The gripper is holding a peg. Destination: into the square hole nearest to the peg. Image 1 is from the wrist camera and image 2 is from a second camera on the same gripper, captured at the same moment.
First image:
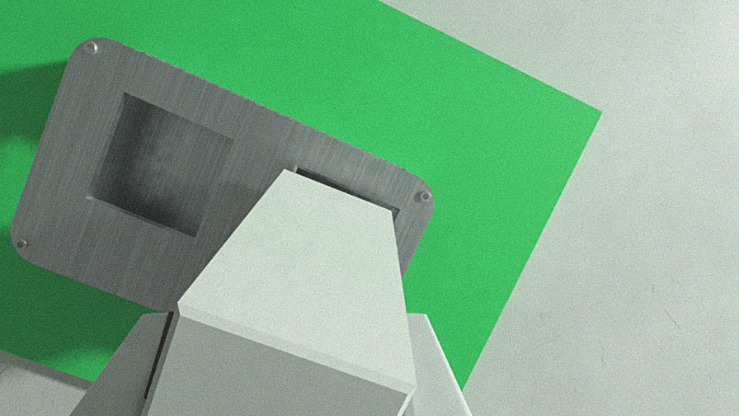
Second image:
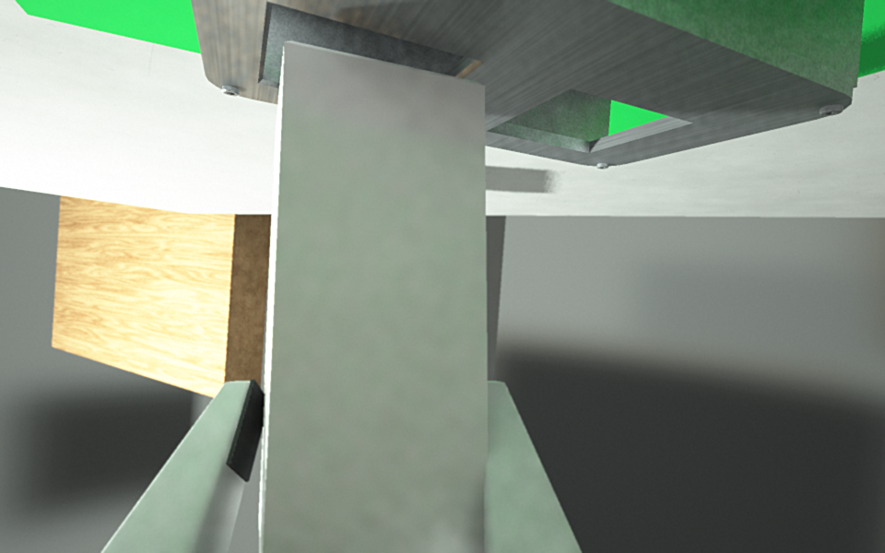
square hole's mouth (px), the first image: (326, 238)
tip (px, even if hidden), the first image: (318, 238)
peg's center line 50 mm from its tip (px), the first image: (298, 310)
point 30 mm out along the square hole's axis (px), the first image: (324, 261)
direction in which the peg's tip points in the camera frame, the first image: [0.00, -0.29, 0.96]
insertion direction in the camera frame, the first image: [-0.07, -0.17, 0.98]
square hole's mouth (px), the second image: (359, 74)
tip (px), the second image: (369, 105)
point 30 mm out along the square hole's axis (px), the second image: (350, 208)
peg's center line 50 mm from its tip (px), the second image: (365, 327)
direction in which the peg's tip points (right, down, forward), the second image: [0.00, -0.99, 0.11]
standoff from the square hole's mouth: 6.2 mm
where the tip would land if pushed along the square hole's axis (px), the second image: (371, 77)
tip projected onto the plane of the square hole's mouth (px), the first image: (319, 234)

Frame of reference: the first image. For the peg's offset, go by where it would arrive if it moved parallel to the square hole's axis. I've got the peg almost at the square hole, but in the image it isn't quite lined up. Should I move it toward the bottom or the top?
bottom

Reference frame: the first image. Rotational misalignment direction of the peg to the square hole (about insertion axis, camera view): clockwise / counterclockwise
counterclockwise

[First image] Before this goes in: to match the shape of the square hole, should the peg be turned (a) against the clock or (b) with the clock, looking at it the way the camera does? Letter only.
b

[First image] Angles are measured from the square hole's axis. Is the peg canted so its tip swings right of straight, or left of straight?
Right

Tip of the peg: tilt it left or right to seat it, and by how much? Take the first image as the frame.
Left by 4°

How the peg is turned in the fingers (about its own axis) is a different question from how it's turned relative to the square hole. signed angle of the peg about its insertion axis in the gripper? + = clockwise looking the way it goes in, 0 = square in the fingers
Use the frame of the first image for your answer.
+22°

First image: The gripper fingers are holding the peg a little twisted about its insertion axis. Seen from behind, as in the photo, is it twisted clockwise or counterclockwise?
Clockwise

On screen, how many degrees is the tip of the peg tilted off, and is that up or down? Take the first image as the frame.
7°, up
